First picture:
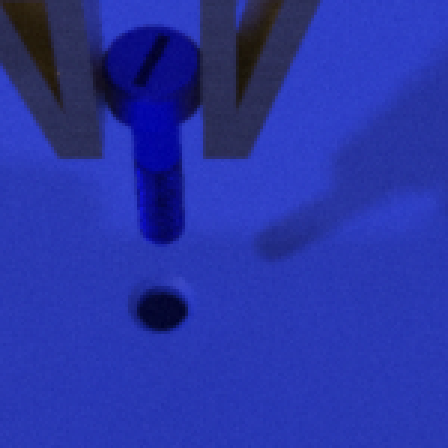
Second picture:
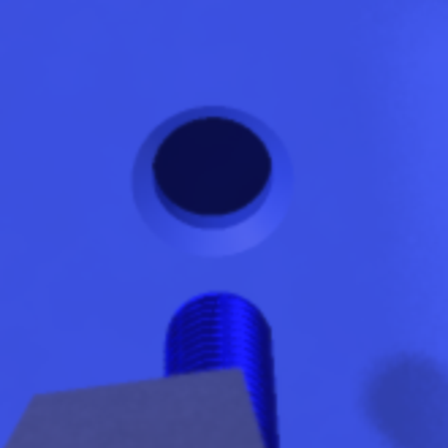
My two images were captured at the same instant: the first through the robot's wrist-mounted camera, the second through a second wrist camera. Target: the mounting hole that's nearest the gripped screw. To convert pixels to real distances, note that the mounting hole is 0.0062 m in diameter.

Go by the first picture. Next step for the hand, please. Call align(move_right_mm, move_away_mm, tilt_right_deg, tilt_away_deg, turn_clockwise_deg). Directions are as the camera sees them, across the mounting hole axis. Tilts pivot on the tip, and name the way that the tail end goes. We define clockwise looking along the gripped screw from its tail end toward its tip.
align(-0.6, 0.1, 0, 0, 0)
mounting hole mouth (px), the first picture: [162, 303]
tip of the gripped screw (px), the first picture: [162, 226]
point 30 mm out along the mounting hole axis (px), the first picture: [152, 152]
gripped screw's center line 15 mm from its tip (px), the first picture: [157, 143]
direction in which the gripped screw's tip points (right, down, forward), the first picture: [0.01, 0.56, 0.83]
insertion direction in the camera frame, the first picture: [0.01, 0.56, 0.83]
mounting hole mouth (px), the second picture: [212, 181]
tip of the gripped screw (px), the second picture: [218, 338]
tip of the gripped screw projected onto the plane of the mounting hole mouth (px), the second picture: [213, 192]
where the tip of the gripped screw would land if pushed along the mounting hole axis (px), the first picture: [167, 303]
